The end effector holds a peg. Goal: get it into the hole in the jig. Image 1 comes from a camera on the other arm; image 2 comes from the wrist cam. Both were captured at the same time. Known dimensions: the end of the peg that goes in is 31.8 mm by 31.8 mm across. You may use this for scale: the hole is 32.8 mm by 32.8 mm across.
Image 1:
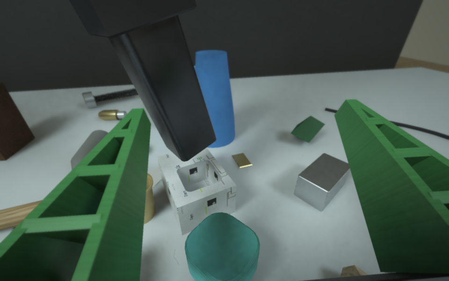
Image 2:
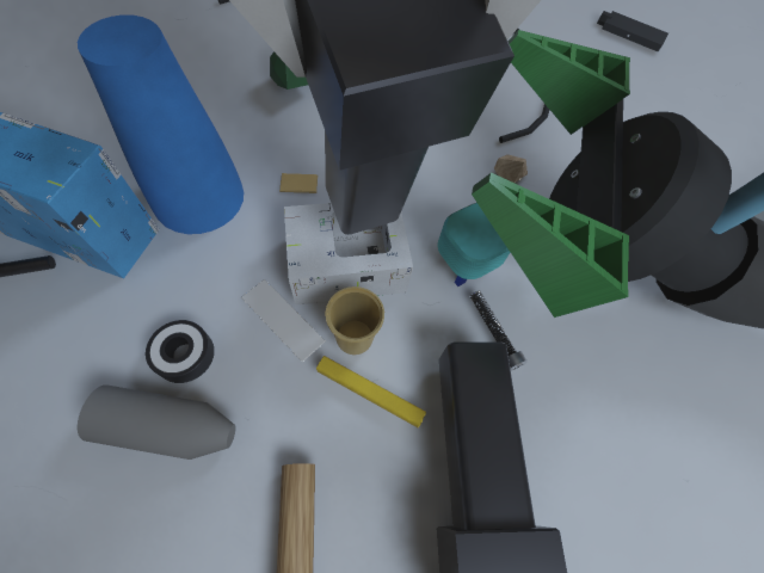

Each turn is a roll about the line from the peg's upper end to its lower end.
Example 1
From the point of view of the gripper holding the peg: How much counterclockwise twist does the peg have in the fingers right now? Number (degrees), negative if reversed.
19.8
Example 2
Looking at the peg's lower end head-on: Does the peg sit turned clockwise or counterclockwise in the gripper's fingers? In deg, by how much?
Clockwise, 19.8 degrees
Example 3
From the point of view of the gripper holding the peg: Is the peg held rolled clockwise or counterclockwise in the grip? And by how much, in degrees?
Counterclockwise, 19.8 degrees
